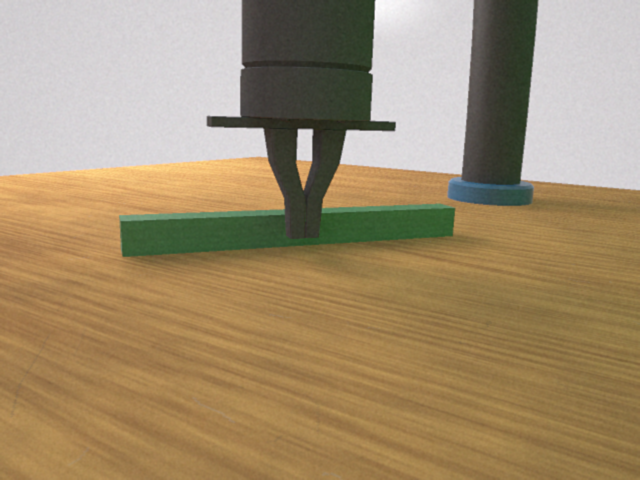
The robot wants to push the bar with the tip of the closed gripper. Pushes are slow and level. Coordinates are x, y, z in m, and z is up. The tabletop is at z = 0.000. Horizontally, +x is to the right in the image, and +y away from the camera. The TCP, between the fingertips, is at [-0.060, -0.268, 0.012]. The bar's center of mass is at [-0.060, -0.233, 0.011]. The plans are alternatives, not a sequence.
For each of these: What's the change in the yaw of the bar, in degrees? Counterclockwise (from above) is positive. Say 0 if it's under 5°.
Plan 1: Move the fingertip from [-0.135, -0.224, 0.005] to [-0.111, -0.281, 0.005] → 18
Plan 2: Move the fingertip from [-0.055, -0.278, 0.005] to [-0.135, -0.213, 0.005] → -26
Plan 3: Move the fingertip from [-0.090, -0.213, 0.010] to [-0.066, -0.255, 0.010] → 16
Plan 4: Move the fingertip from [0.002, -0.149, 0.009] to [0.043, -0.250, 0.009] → -28
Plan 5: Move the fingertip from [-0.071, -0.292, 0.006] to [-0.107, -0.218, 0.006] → -22
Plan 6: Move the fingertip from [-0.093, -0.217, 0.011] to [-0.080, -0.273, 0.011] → 21
